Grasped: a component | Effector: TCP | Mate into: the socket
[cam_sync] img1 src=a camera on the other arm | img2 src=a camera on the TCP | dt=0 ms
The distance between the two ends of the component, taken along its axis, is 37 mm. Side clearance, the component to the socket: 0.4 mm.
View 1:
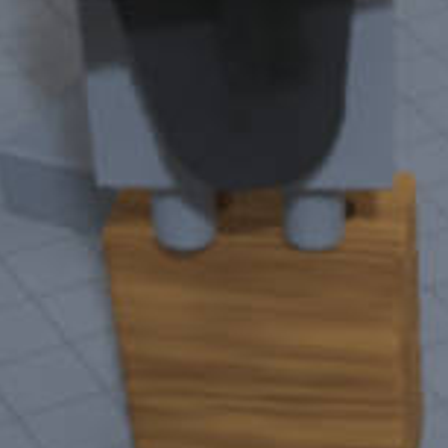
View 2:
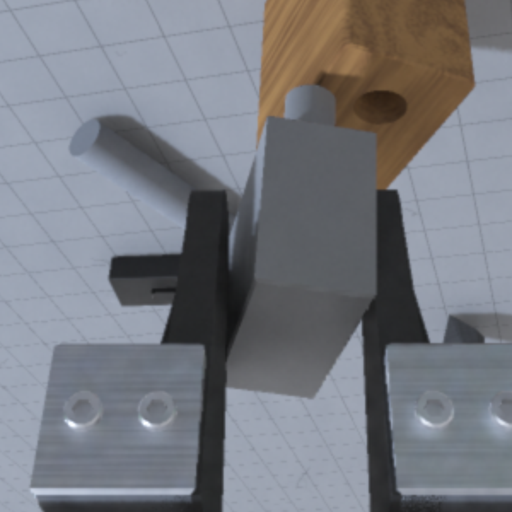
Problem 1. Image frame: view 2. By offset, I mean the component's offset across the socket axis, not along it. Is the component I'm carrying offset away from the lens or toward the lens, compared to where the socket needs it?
It's offset toward the lens.
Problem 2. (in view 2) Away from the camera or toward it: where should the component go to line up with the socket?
Away from it
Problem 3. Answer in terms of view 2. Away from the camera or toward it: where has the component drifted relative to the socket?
Toward it
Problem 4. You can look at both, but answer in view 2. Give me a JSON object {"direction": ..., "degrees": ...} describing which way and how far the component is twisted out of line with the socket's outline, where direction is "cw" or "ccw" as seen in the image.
{"direction": "ccw", "degrees": 11}
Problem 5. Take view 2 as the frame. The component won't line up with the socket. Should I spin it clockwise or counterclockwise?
Spin it 11° clockwise.
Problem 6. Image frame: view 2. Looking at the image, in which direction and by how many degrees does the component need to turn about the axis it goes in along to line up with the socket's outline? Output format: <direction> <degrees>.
clockwise 11
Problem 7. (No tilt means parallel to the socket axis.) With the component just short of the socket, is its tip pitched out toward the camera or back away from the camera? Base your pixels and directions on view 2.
Out toward the camera
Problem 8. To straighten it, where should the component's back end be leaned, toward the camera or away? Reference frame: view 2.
It should be leaned toward the camera.
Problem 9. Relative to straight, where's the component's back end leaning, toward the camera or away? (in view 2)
It's leaning away from the camera.
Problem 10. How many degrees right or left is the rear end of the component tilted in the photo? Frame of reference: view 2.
2° left.
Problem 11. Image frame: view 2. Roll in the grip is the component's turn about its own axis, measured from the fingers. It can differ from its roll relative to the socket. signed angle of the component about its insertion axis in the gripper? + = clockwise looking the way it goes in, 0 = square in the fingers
+12°
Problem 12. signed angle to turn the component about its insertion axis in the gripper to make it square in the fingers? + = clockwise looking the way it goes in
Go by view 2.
-12°
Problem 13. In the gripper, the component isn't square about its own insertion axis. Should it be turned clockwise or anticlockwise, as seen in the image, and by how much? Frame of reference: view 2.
anticlockwise, 12°
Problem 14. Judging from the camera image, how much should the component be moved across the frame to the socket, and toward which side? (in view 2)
9.3 mm toward the right
